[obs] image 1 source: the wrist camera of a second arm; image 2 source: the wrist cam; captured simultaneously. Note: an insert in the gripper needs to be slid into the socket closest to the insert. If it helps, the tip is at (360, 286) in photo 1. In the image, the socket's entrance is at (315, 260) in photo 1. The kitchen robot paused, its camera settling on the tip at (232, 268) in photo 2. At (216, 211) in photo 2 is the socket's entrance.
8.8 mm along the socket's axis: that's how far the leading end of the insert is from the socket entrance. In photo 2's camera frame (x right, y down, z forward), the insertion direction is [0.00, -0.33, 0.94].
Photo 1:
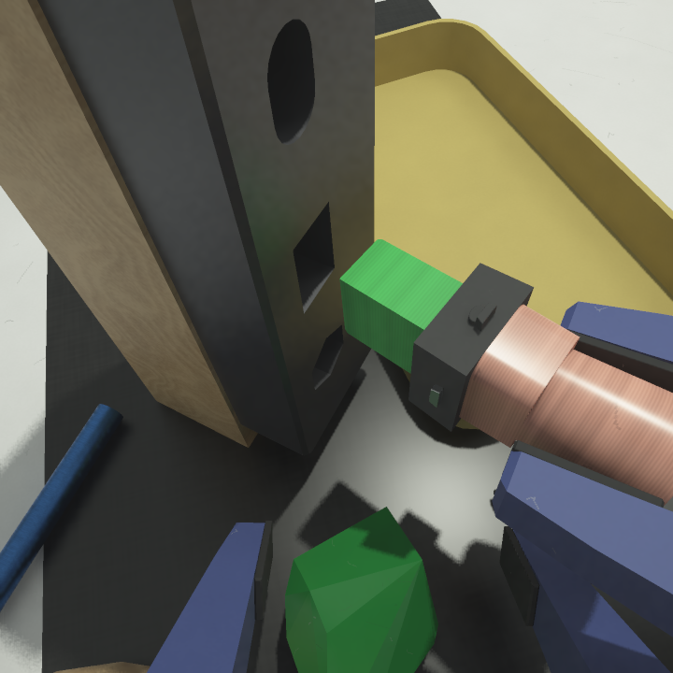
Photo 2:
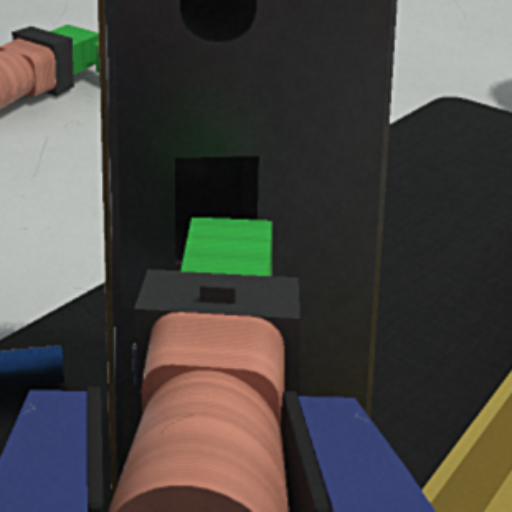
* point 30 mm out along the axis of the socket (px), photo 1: (462, 315)
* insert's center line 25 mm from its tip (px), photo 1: (469, 351)
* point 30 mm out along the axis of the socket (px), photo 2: (241, 320)
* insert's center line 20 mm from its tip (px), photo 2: (222, 345)
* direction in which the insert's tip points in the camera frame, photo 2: [0.19, -0.33, 0.92]
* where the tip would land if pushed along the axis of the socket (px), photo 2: (225, 239)
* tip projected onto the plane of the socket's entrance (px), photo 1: (321, 271)
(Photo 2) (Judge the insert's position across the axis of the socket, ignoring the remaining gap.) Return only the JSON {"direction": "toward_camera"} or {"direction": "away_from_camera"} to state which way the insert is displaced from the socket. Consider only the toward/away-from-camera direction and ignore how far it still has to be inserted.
{"direction": "away_from_camera"}
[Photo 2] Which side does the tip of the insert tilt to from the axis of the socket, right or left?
right
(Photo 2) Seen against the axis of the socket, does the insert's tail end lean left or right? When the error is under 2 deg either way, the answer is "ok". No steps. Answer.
left
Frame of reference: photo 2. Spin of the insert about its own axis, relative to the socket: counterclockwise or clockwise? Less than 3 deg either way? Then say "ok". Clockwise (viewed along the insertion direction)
ok
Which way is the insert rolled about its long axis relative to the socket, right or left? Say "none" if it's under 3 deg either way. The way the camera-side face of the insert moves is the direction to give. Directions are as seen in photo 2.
none
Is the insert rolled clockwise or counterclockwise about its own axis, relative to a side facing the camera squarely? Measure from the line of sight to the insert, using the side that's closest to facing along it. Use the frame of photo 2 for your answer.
counterclockwise
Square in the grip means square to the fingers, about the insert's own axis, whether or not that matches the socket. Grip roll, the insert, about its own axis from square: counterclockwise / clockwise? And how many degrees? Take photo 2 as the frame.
5 deg counterclockwise
